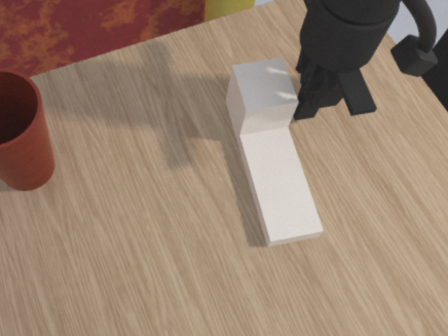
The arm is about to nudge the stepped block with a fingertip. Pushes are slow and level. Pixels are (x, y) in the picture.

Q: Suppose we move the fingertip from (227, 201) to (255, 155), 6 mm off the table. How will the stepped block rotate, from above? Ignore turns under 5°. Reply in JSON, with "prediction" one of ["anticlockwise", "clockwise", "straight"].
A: {"prediction": "anticlockwise"}
